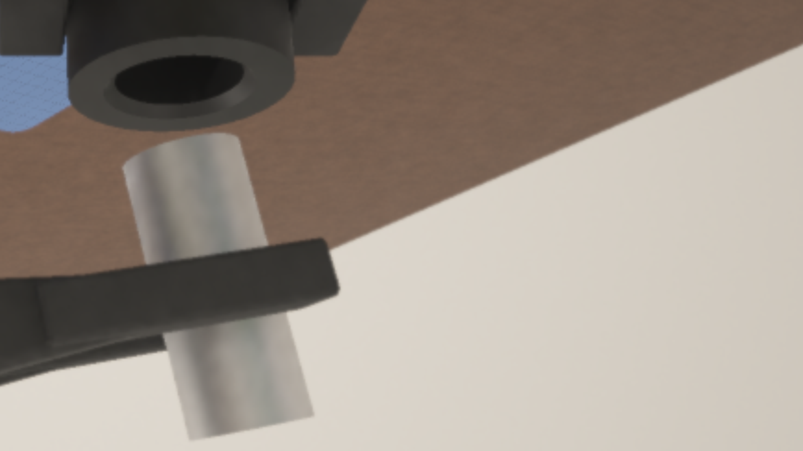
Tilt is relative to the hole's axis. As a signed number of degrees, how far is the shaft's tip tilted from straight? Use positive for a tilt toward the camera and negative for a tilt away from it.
+6°
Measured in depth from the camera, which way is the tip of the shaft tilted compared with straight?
Toward the camera
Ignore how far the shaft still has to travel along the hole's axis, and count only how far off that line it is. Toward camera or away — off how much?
4.8 mm toward the camera.
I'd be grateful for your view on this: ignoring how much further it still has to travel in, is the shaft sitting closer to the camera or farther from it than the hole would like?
closer
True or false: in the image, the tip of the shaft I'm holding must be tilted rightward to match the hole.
True
